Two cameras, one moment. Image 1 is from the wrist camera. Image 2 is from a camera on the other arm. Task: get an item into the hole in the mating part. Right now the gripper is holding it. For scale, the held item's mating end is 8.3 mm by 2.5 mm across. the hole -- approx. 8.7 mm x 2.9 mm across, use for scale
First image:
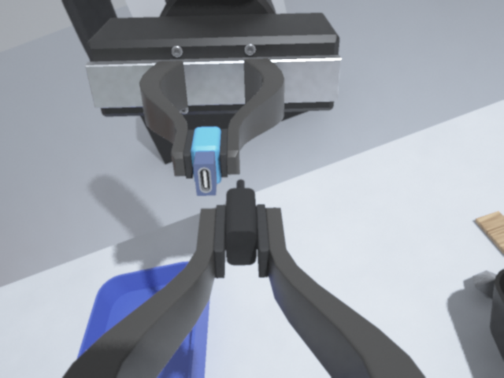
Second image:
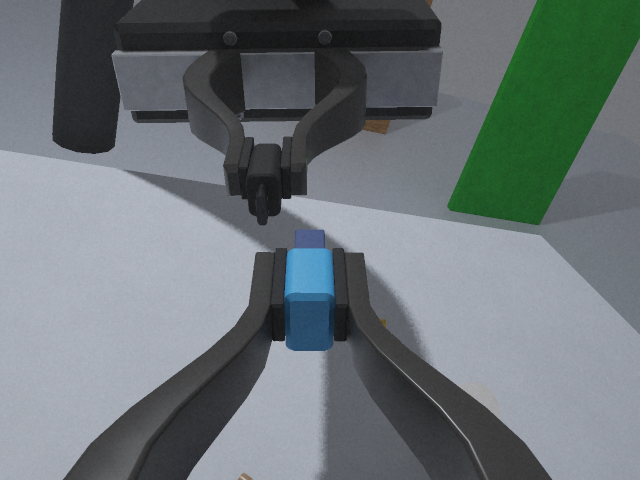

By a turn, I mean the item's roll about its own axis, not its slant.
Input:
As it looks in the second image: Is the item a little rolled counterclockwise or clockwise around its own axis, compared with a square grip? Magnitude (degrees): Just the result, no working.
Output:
0°

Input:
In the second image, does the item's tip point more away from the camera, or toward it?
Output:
Toward
